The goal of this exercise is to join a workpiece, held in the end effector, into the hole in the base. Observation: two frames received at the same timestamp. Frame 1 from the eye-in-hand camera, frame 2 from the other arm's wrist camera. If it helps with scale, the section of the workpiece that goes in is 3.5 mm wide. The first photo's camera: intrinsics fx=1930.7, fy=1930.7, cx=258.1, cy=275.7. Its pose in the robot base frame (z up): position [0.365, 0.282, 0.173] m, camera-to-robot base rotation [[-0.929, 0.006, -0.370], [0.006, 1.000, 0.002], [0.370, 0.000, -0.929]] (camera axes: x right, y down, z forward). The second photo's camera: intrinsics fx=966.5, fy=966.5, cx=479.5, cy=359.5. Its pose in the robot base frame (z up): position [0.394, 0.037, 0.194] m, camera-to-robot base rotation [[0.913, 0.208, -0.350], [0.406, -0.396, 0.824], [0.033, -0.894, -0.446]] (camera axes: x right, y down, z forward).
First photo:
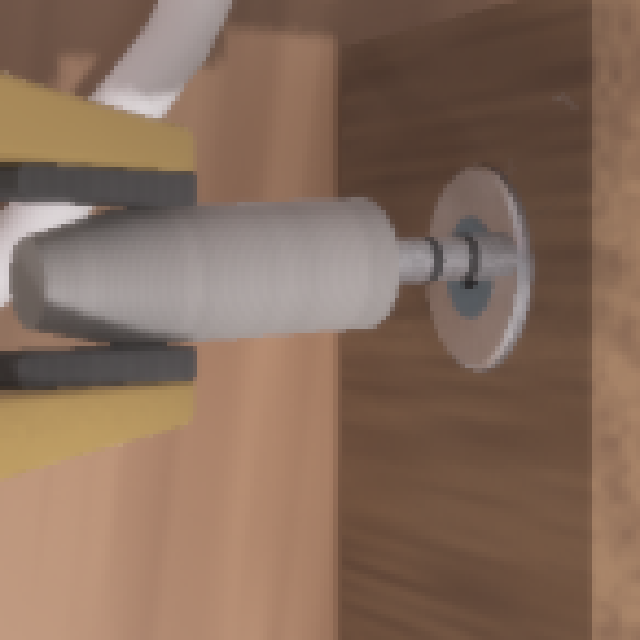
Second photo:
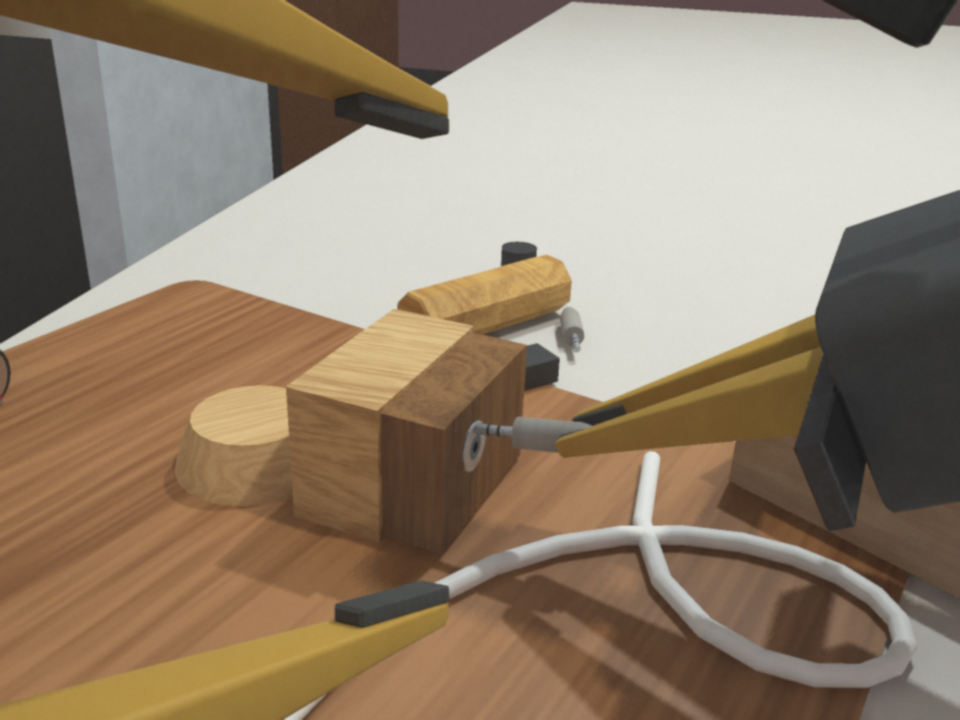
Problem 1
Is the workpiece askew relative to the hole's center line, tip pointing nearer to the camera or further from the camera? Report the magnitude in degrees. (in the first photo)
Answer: 8° further
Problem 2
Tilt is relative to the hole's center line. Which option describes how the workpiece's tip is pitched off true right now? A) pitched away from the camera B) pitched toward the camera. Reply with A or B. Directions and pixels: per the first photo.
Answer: A
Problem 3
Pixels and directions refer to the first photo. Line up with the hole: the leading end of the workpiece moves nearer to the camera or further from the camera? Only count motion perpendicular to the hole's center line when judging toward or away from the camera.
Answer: Further
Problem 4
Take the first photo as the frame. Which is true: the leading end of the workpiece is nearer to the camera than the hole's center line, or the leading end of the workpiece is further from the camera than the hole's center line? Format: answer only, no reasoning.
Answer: Nearer
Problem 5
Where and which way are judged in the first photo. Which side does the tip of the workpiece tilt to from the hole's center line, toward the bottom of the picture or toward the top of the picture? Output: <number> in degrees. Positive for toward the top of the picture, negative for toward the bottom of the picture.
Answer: 3
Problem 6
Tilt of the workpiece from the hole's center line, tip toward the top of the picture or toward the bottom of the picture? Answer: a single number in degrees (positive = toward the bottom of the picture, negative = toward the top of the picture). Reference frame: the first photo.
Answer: -3
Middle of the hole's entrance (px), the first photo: (469, 267)
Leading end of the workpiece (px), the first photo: (510, 254)
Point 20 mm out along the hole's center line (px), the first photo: (246, 266)
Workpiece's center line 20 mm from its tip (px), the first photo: (295, 267)
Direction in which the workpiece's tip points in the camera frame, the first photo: [0.87, -0.05, 0.50]
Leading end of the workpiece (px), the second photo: (475, 428)
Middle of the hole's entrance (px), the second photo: (475, 447)
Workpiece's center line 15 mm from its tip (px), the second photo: (520, 433)
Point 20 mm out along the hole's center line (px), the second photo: (533, 462)
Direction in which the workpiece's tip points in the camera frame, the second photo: [-0.93, -0.06, 0.37]
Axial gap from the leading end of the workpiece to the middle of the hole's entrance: 0 mm
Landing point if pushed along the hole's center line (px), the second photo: (474, 428)
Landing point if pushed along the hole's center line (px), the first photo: (513, 254)
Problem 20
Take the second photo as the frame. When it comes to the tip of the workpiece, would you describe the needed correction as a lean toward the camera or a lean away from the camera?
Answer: Toward
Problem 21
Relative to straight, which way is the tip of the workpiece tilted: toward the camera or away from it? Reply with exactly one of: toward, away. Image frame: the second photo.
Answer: away
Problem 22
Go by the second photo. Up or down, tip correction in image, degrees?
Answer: Up 9°
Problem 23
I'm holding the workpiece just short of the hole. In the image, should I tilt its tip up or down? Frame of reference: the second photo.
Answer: Up
